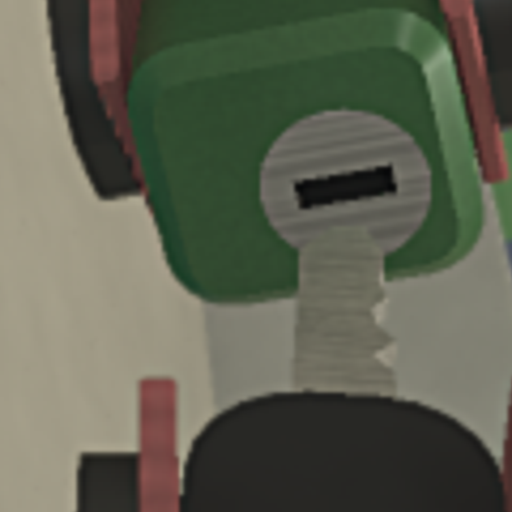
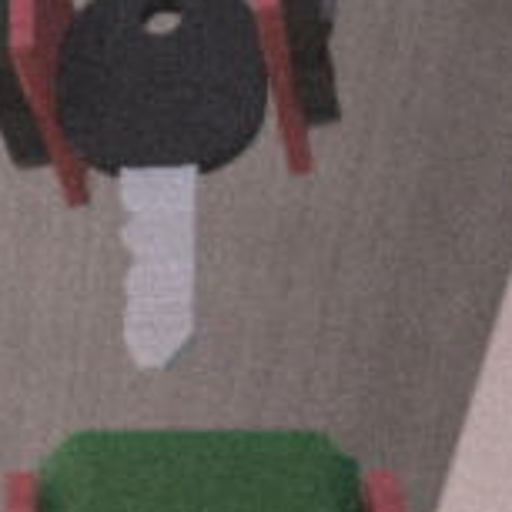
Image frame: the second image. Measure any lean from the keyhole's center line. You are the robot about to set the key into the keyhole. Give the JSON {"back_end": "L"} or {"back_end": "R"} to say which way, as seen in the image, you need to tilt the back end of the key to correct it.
{"back_end": "L"}

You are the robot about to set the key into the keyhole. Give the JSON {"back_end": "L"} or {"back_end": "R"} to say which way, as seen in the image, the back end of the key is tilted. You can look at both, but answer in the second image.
{"back_end": "R"}

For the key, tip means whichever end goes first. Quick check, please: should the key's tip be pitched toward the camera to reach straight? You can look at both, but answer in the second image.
No

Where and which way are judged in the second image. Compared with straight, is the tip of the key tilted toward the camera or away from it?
The tip is tilted 5.3° toward the camera.

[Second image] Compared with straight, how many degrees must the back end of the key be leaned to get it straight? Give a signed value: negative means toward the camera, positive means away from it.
-5.3°
